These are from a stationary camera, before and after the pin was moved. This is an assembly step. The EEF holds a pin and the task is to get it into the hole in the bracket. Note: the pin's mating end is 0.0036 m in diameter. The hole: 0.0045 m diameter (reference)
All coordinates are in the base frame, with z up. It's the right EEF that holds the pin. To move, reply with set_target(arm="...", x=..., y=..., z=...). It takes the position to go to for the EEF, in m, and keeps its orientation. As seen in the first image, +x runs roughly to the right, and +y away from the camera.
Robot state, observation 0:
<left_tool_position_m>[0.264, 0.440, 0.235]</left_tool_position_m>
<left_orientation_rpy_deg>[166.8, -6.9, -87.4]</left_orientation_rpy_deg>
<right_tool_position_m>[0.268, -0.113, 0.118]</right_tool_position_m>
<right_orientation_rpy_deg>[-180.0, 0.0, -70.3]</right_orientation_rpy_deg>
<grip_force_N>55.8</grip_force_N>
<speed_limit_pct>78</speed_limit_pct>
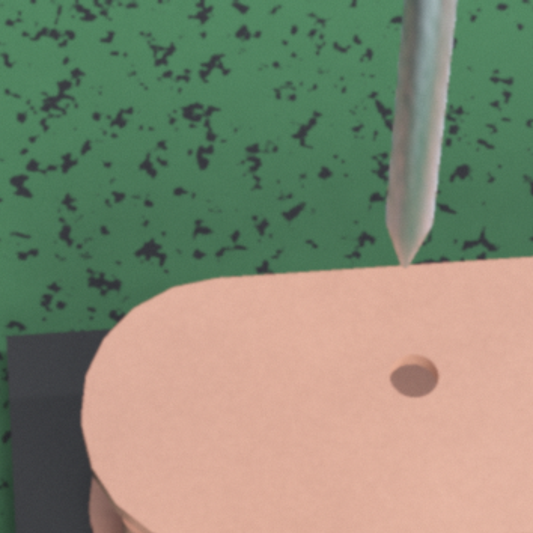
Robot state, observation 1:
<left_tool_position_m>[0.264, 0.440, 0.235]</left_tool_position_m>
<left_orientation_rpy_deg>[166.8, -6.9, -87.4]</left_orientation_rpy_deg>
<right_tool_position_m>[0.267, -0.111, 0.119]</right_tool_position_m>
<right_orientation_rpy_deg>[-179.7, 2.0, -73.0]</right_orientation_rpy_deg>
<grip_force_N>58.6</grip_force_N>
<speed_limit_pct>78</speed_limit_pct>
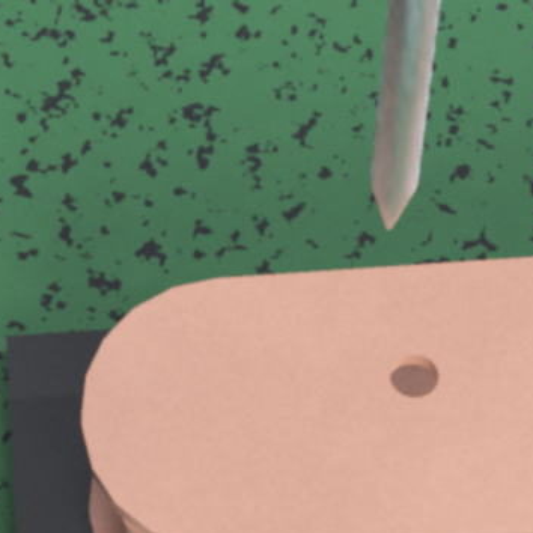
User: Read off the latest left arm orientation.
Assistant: [166.8, -6.9, -87.4]
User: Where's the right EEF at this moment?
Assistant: [0.267, -0.111, 0.119]
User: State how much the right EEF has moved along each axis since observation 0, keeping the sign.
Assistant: [-0.001, 0.002, 0.001]
